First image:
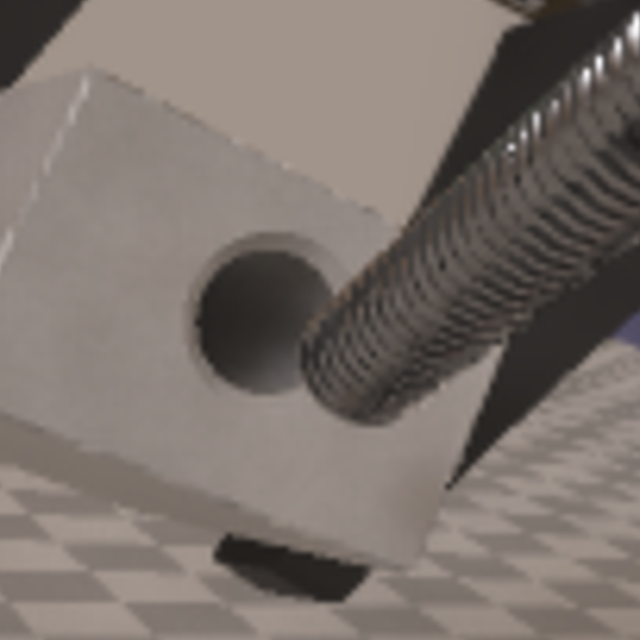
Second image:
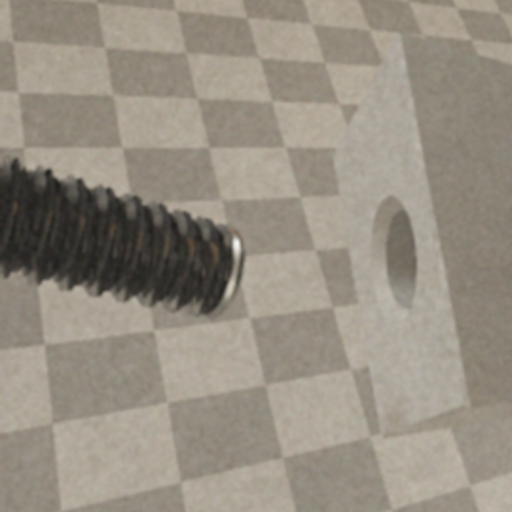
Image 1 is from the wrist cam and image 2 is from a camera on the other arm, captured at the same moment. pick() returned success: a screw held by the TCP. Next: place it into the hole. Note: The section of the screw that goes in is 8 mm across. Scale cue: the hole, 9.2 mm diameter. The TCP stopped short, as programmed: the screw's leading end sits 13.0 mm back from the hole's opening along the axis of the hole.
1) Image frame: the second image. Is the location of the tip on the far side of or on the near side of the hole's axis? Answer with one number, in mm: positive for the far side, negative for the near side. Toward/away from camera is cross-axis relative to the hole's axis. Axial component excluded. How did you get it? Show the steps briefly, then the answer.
The second image: tip at (223, 273), hole at (391, 260)
The first image: tip at (362, 364), hole at (276, 322)
Let g be the gap along the axis, d the offset away from the second image's camera, and s the offset downward in the second image
s ≈ 1.5 mm
In the second image it looks 12.8 mm out along the axis: 0.94 g + 0.35 d = 12.8
In the first image it looks 4.7 mm out along the axis: 0.38 g - 0.64 d + 0.67 s = 4.7
Solving: g = 12.9 mm, d = 1.9 mm
=> 1.9
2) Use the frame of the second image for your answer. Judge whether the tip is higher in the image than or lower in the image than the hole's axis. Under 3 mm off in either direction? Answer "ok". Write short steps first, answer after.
Tip at (223, 273), hole at (391, 260)
Gap along the axis ≈ 13.0 mm
Pushed straight in, it lands at (385, 275)
Its miss has a component of 15.7 px toward the bottom of the picture
Scale that way ≈ 10.83 px/mm
Offset = 15.7 / 10.83 = 1.4 mm
=> ok
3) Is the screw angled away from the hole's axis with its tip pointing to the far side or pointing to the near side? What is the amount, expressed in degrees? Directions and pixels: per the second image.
13° to the far side
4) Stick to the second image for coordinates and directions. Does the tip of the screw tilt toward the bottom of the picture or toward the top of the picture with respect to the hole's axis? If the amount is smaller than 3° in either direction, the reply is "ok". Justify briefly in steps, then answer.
Tip at (223, 273)
10 mm back along its center line: (56, 230)
If it were straight, that would be at (52, 271)
The difference has a component of 40.8 px toward the top of the picture
At about 15.24 px/mm, that's 40.8 / 15.24 = 2.7 mm
Its back end leans asin(2.7 / 10) = 16° that way, so its tip points toward the bottom of the picture
=> down
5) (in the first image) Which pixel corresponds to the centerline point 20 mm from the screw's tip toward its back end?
(513, 235)
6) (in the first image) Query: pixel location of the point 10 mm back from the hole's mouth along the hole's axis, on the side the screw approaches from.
(345, 323)
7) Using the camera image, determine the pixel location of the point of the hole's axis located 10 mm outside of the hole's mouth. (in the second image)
(268, 256)
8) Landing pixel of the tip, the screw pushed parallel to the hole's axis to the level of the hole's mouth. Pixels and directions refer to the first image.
(272, 359)
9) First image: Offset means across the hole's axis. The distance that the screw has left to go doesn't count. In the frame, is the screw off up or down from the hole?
down
